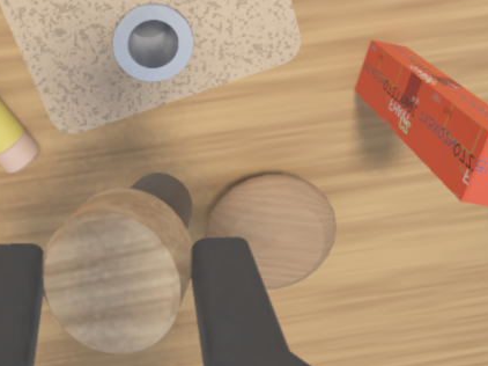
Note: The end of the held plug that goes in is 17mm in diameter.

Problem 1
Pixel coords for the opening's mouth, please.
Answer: (153, 44)
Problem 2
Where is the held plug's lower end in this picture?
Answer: (160, 204)
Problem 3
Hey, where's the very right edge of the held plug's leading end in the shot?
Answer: (192, 202)
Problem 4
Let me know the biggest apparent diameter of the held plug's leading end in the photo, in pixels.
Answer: 66 px
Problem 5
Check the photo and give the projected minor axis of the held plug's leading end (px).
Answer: 60 px
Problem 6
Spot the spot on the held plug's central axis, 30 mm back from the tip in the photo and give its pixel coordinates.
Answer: (117, 269)
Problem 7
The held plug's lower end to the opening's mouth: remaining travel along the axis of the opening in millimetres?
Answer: 84.9 mm
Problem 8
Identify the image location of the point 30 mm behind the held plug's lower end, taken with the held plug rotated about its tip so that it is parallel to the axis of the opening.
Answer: (172, 305)
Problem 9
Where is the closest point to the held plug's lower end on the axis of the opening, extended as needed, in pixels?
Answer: (176, 171)
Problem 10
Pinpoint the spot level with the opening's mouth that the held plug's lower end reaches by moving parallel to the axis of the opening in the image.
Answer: (143, 66)
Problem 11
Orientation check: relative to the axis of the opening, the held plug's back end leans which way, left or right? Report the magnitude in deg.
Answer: Left, 16°
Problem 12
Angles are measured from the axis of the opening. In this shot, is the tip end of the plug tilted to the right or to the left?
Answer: It's tilted to the right.
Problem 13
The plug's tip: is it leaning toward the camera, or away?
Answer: away
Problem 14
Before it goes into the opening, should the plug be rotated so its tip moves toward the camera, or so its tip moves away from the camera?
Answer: It should be rotated so its tip moves toward the camera.
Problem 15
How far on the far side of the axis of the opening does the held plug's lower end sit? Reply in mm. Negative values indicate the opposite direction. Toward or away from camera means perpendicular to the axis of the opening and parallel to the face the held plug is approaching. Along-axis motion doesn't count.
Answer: 7.5
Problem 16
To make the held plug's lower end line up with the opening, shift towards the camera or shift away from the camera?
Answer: Towards
